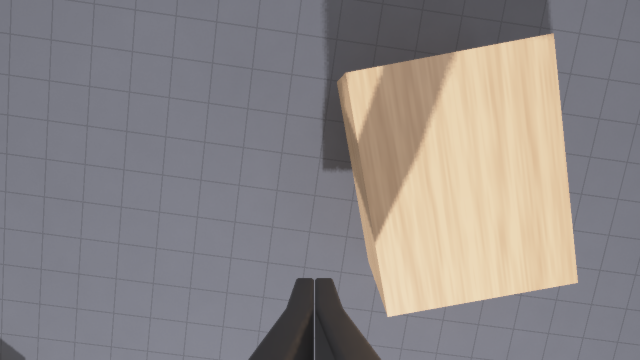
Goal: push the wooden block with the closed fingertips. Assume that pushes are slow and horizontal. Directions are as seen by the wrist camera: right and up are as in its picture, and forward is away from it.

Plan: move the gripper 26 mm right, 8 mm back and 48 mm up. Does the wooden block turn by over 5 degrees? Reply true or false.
true

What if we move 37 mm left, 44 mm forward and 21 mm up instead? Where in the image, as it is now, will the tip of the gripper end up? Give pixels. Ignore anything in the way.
(227, 231)

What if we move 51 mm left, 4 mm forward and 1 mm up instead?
(160, 304)
